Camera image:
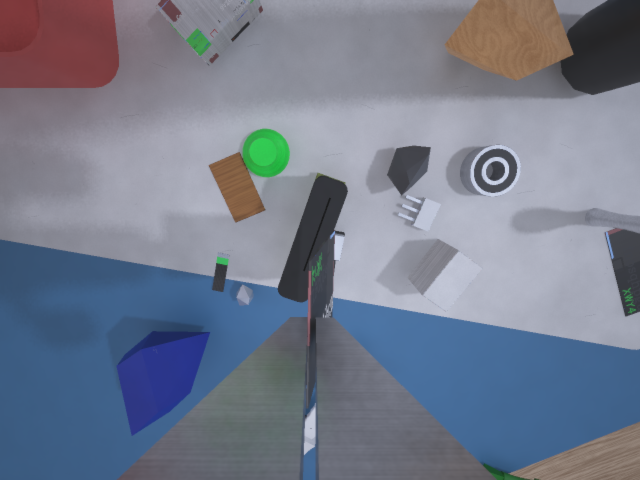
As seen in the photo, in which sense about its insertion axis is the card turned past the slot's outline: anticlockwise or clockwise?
anticlockwise
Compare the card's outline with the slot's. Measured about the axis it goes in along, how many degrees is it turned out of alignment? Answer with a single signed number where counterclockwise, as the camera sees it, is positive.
+18 degrees
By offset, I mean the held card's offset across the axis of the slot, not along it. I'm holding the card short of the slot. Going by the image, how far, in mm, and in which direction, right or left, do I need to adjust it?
10.3 mm, left
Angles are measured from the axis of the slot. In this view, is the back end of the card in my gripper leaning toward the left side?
Yes
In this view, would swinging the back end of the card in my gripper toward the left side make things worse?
Yes
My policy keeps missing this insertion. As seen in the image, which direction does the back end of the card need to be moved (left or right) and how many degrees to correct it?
Right, 8 degrees
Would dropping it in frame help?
No
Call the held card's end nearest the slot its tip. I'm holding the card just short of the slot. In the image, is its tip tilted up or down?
Down
